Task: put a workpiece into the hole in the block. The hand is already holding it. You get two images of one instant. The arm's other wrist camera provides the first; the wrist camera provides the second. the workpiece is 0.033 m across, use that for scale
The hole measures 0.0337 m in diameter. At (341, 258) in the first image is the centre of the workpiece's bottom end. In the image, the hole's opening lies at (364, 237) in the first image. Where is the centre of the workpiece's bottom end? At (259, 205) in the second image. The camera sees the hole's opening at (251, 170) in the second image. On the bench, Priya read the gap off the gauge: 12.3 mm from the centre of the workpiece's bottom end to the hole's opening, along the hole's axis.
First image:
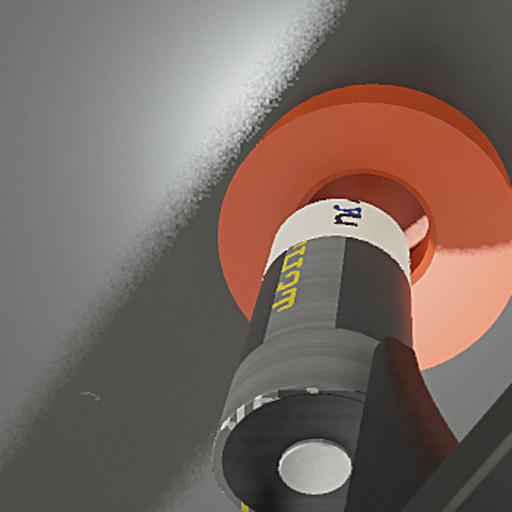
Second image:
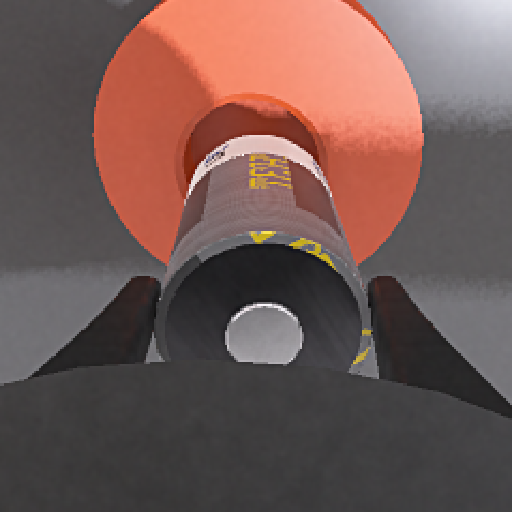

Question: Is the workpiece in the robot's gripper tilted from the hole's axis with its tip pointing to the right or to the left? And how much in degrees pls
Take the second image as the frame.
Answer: 2° left
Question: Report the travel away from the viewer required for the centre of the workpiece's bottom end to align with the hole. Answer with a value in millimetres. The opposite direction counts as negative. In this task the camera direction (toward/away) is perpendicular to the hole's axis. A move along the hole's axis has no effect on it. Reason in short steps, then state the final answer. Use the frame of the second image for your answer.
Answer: The second image: tip at (259, 205), hole at (251, 170)
The first image: tip at (341, 258), hole at (364, 237)
Let g be the gap along the axis, d the offset away from the second image's camera, and s the offset to the right in the second image
s ≈ 2.8 mm
In the second image it looks 7.5 mm out along the axis: 0.38 g + 0.93 d - 0.02 s = 7.5
In the first image it looks 6.1 mm out along the axis: 0.43 g - 0.44 d + 0.79 s = 6.1
Solving: g = 12.2 mm, d = 3.1 mm
So: -3.1
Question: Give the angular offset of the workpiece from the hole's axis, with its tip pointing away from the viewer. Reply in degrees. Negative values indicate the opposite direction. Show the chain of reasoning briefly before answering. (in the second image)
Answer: Tip at (259, 205)
50 mm back along its center line: (263, 302)
If it were straight, that would be at (246, 330)
The difference has a component of 28.9 px toward the viewer
At about 4.92 px/mm, that's 28.9 / 4.92 = 5.9 mm
Its back end leans asin(5.9 / 50) = 7° that way, so its tip points away from the viewer
So: +7
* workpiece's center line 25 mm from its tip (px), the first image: (333, 323)
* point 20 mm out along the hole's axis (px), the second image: (246, 205)
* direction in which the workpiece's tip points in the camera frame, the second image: [-0.06, -0.45, 0.89]
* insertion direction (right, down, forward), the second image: [0.00, -0.55, 0.84]
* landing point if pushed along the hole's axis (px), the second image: (261, 184)
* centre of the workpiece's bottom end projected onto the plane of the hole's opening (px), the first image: (347, 236)
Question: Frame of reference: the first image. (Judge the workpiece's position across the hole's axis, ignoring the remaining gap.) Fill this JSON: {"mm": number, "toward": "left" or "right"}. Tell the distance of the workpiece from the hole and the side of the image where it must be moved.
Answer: {"mm": 4.1, "toward": "right"}
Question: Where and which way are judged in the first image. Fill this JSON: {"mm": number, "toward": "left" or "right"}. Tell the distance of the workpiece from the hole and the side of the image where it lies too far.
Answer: {"mm": 4.1, "toward": "left"}
